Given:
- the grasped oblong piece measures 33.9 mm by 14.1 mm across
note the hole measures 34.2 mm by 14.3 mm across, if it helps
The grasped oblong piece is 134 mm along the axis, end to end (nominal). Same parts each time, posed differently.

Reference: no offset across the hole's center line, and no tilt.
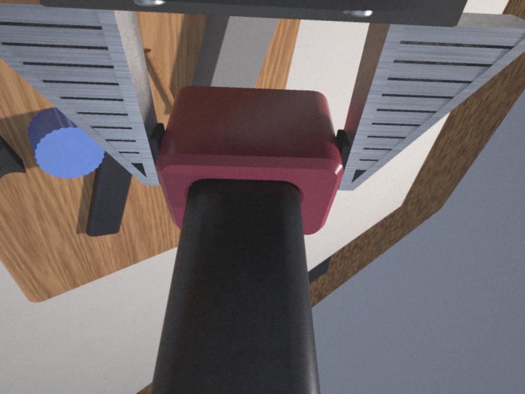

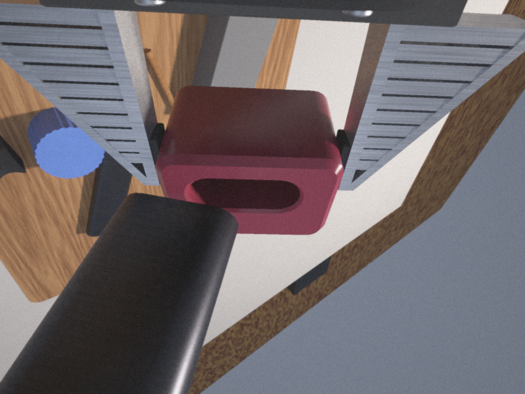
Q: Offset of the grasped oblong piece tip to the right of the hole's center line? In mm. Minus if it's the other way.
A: -17.7
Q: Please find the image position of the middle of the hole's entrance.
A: (244, 197)

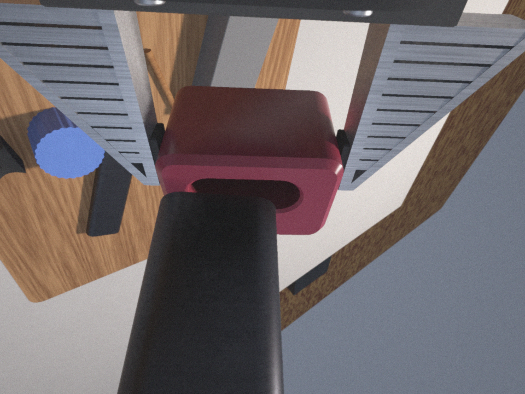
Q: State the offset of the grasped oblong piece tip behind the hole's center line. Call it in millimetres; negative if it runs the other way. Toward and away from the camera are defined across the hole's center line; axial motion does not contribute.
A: 1.2
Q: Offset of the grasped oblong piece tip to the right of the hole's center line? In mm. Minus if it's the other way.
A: -7.3
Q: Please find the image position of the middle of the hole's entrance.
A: (244, 197)

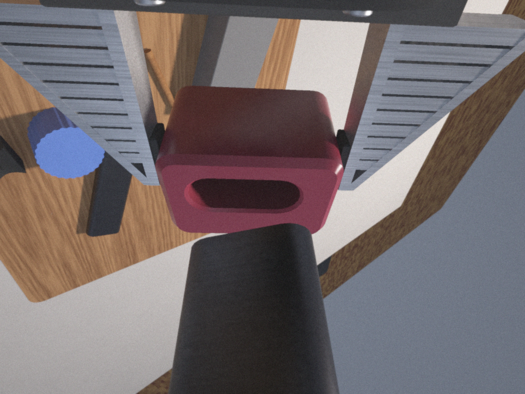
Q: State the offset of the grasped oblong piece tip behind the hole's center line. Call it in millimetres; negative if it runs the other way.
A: 1.3
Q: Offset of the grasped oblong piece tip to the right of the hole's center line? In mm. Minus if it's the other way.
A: 2.2
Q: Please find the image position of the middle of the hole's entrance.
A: (244, 197)

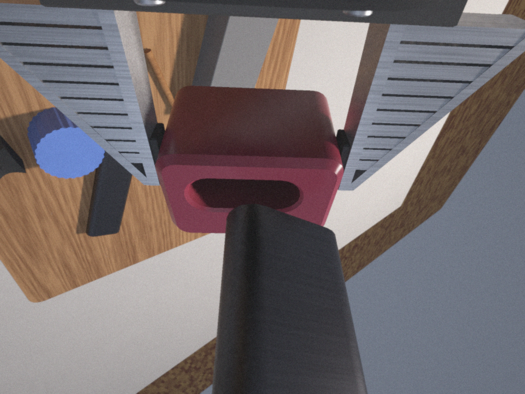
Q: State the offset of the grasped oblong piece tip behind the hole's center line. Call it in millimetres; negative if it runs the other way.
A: 1.4
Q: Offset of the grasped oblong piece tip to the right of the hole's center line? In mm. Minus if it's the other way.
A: 11.4
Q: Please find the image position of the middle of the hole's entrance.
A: (244, 197)

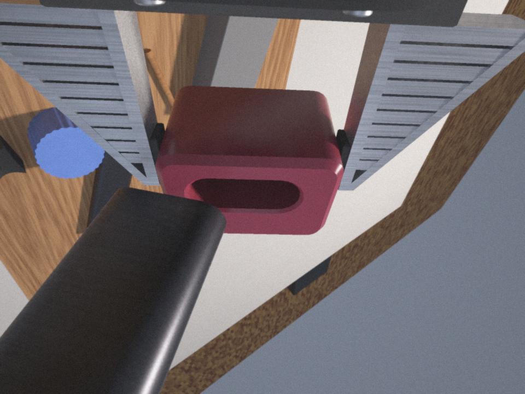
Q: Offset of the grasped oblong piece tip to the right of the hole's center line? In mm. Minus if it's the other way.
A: -20.9
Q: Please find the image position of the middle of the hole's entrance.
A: (244, 197)

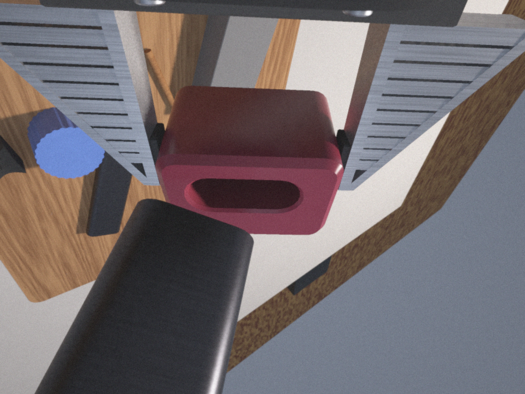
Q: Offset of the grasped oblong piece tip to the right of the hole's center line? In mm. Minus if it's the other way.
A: -13.0
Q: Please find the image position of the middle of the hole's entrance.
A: (244, 197)

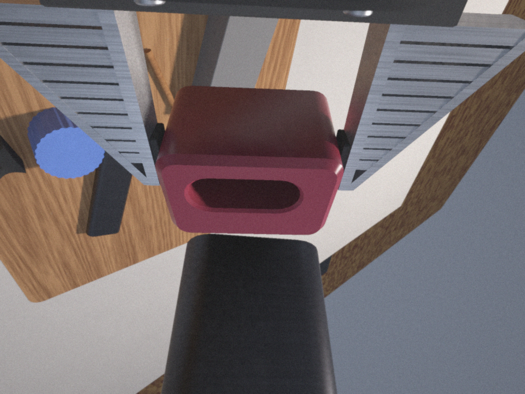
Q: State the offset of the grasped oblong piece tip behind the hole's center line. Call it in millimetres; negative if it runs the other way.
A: -2.3
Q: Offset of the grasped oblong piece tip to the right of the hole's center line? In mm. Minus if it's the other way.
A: 2.9
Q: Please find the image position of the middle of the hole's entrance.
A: (244, 197)
